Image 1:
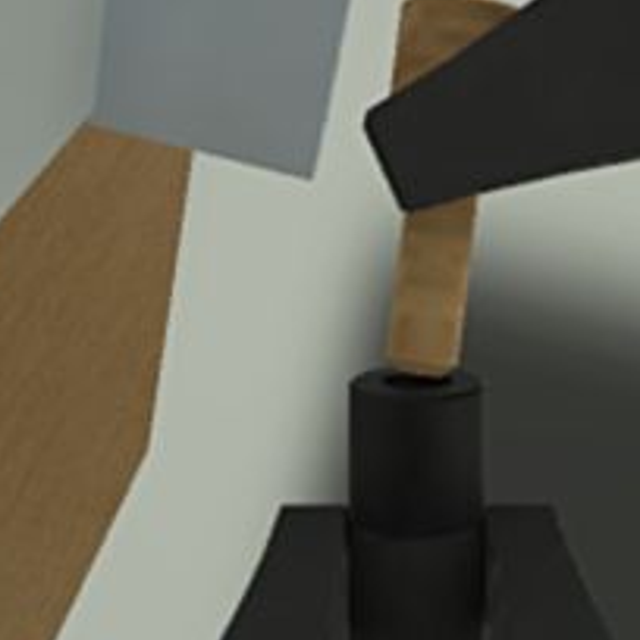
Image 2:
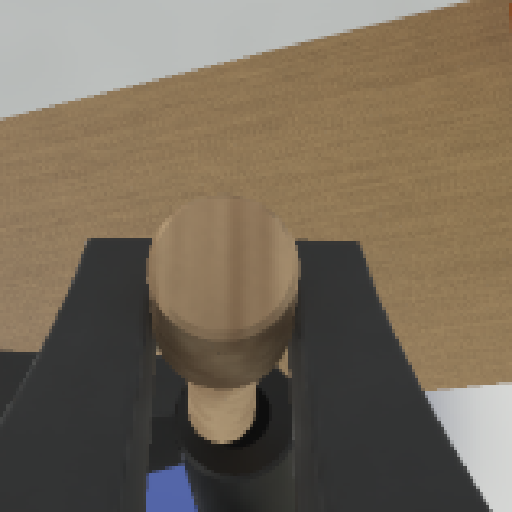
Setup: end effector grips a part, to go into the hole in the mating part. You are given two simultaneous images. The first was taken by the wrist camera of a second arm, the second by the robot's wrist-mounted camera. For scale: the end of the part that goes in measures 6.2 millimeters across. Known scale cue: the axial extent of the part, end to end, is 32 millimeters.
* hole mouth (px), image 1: (417, 380)
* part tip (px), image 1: (420, 371)
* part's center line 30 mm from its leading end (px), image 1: (463, 28)
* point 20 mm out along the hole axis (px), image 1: (417, 151)
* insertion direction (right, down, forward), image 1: [0.00, 1.00, 0.05]
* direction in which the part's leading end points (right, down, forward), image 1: [-0.13, 0.99, -0.07]
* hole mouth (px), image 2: (236, 413)
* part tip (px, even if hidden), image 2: (221, 411)
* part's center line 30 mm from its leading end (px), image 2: (223, 273)
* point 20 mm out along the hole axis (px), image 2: (211, 300)
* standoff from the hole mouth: 1.1 mm
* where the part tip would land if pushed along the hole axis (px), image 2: (222, 416)
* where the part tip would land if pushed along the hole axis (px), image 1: (420, 383)

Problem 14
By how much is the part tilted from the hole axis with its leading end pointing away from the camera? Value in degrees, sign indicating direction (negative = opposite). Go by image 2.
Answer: +9

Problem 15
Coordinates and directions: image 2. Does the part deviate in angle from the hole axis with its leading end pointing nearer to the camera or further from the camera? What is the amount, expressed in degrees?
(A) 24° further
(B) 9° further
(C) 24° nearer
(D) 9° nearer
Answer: B

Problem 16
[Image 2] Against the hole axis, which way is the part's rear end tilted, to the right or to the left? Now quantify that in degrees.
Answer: right, 5°

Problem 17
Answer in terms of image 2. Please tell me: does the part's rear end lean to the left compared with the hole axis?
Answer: no

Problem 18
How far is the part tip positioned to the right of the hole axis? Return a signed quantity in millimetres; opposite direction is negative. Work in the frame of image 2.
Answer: -1.3

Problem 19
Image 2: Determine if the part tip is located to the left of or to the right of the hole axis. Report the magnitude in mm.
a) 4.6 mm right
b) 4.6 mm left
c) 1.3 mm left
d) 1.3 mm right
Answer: c

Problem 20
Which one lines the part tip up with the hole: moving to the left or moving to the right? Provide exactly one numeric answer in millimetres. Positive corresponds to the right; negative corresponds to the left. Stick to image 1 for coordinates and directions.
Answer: -0.2
